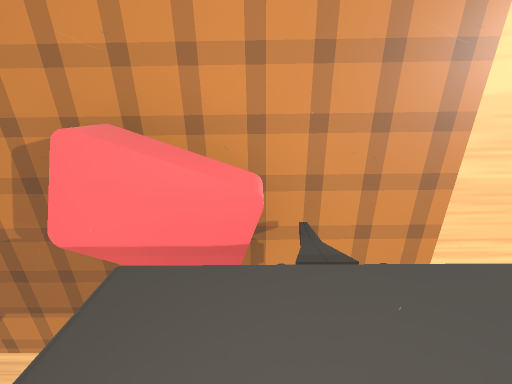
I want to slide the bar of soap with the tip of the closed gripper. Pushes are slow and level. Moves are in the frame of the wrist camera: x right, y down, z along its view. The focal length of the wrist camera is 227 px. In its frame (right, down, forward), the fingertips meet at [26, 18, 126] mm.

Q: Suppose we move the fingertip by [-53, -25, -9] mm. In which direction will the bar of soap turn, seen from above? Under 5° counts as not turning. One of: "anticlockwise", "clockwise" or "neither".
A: anticlockwise
